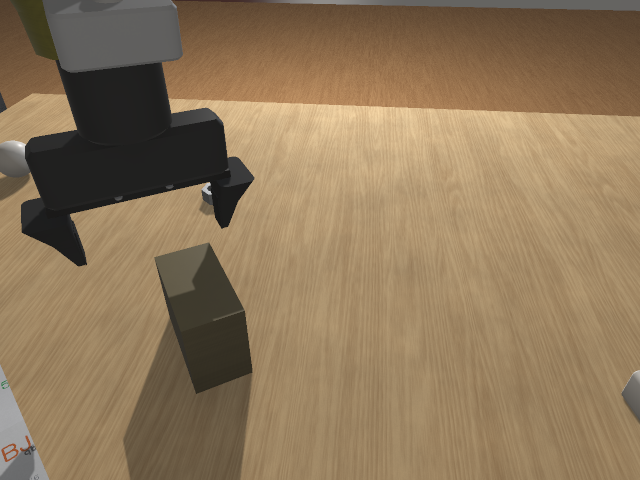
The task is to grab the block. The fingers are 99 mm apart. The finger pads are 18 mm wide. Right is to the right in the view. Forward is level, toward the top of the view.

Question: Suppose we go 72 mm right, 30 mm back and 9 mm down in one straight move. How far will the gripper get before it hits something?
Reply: About 70 mm
